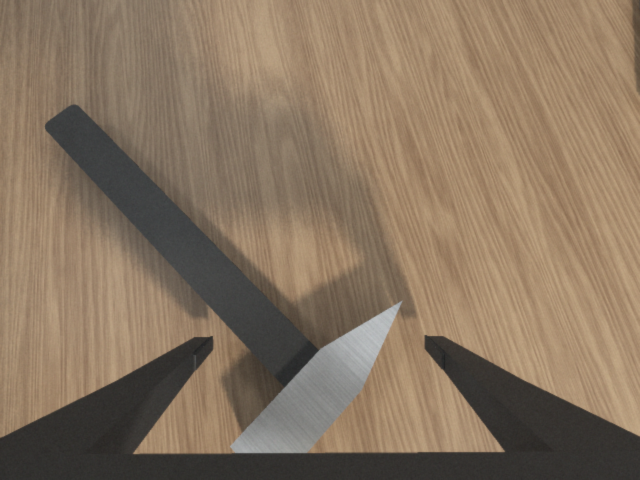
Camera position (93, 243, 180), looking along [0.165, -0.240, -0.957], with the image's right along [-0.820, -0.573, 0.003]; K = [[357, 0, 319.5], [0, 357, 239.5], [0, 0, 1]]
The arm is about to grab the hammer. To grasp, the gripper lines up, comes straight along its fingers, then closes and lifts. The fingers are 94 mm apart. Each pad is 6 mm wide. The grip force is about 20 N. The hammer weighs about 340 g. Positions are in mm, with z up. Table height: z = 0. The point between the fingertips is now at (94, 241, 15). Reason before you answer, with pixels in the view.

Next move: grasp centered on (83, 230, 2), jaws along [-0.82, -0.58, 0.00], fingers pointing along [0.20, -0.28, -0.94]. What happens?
Open fingertips: (254, 336) and (449, 335)
Their height above the table: 2 mm
Way in: a finger hits the hammer at (247, 346).
Answer: A finger hits the hammer on the way in.
